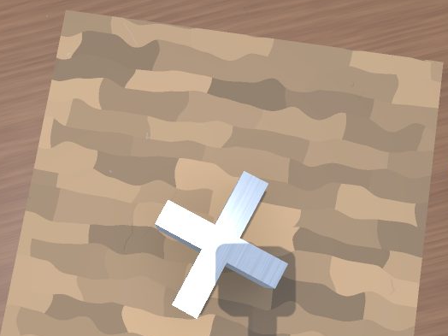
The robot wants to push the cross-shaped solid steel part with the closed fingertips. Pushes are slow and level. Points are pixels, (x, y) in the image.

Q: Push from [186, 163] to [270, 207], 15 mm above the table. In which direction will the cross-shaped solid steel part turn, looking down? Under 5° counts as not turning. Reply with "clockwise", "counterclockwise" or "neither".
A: clockwise

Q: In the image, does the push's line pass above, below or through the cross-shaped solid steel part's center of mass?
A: Above it

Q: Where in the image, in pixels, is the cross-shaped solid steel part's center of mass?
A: [218, 245]
